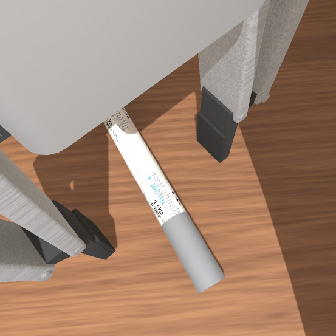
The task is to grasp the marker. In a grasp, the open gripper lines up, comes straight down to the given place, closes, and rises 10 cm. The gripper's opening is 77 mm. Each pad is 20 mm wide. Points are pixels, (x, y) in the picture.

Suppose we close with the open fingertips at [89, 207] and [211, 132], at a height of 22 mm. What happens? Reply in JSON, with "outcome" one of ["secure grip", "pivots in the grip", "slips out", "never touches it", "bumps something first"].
{"outcome": "never touches it"}
